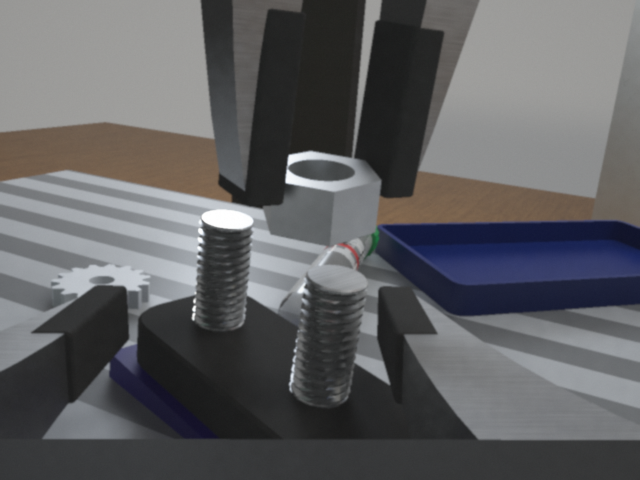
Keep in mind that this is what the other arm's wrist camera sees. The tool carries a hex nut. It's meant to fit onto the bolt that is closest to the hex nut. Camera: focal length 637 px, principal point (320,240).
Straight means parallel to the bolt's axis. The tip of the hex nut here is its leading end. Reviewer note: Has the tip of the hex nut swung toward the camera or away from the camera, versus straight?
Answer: The tip has swung 4° away from the camera.

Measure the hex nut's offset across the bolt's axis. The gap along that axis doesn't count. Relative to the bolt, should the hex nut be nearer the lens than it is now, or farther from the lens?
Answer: Nearer

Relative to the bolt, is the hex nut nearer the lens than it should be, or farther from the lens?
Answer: Farther

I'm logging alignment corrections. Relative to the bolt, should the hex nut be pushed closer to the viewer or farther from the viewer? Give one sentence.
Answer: It should be pushed closer to the viewer.

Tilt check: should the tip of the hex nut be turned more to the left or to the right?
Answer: left

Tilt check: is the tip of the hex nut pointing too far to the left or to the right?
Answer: right

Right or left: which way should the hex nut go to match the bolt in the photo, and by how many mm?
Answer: Right, 7 mm

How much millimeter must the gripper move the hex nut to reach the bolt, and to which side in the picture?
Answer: 7 mm to the right

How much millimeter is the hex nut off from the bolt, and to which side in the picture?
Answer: 7 mm to the left
